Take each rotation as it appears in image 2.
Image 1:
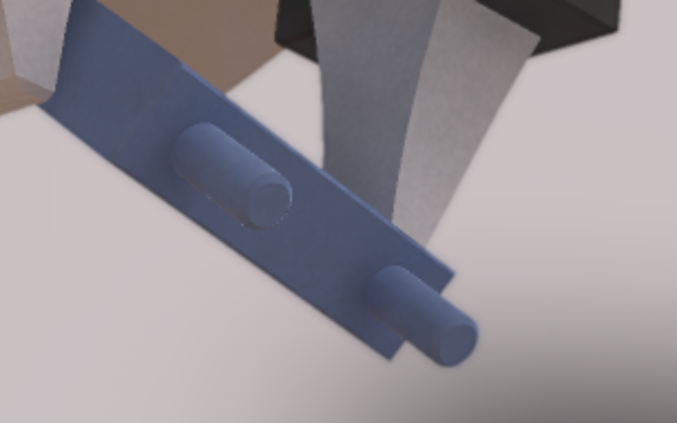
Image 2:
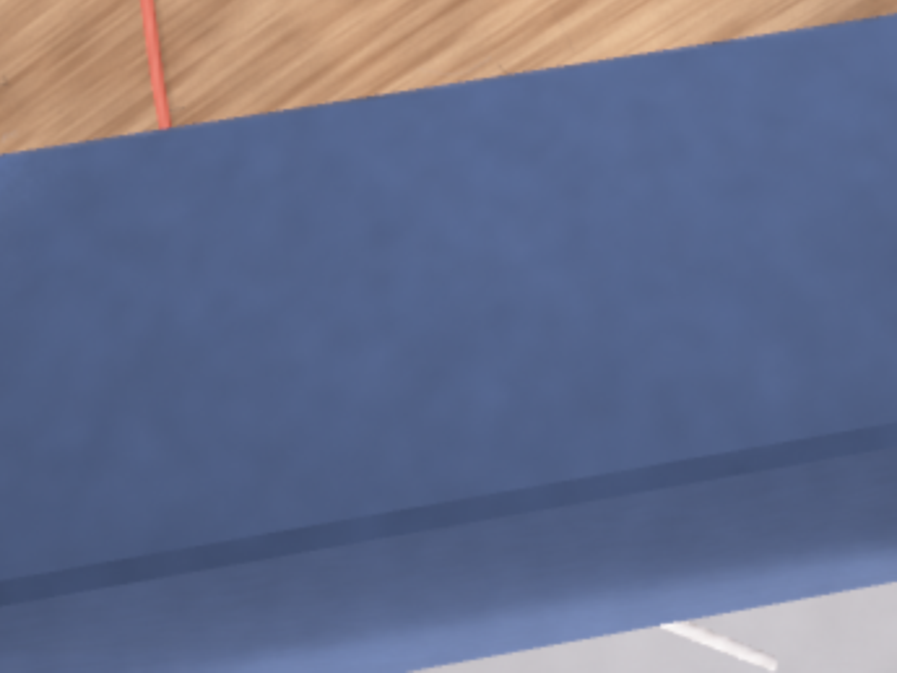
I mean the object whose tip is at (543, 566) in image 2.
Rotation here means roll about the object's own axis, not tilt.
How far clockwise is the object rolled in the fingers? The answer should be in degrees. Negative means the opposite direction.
-10
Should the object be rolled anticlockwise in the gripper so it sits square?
no
